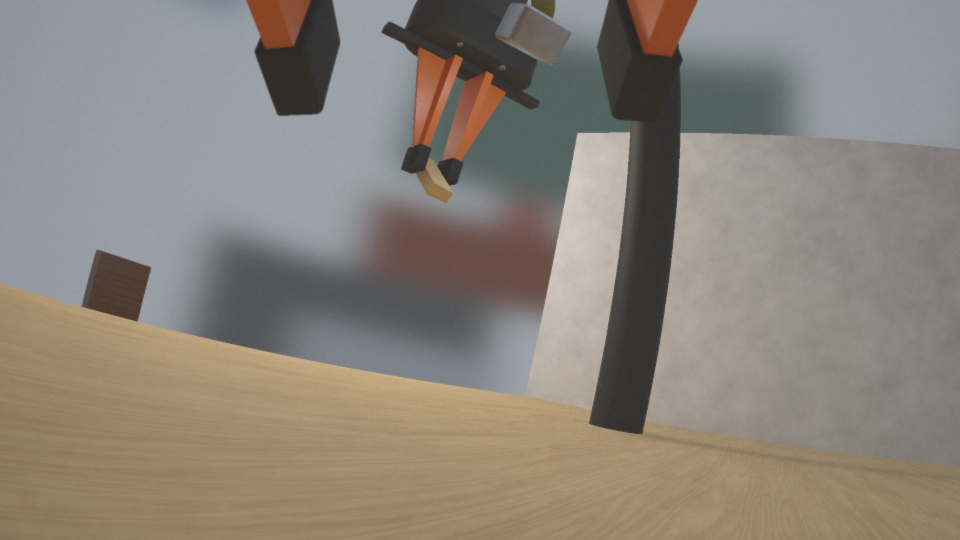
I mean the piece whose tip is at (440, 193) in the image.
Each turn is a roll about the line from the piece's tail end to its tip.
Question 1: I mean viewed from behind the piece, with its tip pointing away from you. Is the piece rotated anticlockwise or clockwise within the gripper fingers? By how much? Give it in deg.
5.9° anticlockwise
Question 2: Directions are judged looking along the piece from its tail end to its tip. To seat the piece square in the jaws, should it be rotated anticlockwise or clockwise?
Clockwise
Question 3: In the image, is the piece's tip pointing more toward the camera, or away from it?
Toward
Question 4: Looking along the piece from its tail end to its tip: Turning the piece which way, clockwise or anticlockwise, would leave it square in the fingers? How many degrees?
5.9° clockwise
